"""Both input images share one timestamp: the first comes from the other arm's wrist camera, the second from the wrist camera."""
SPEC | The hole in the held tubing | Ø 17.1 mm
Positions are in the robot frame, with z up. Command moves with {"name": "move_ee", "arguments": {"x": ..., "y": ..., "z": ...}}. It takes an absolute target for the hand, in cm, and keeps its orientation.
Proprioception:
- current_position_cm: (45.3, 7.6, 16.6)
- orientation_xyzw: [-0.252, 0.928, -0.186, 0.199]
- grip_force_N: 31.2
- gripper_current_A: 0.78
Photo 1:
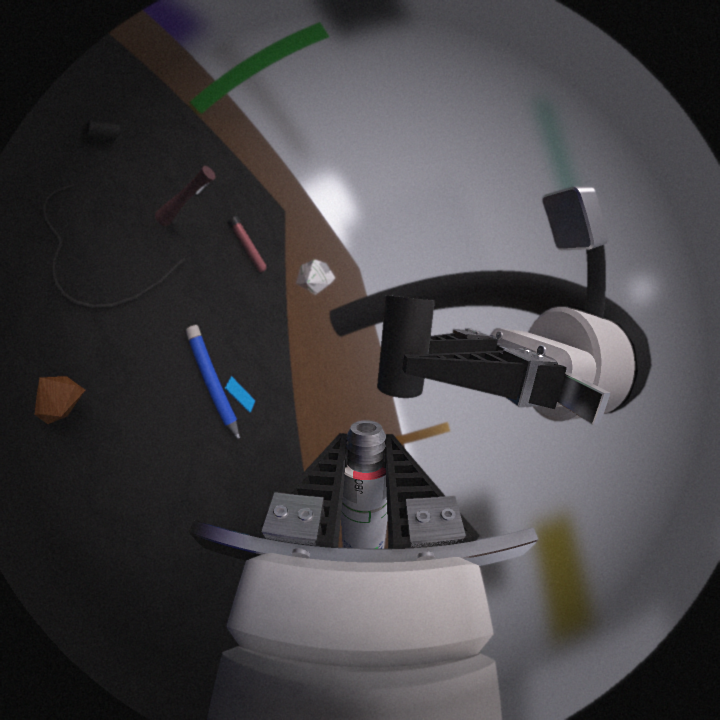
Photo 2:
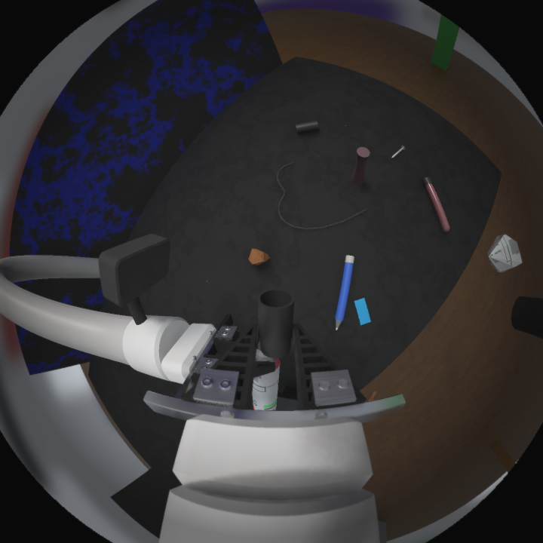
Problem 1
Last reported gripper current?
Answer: 0.78 A
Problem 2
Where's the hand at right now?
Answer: (45.3, 7.6, 16.6)
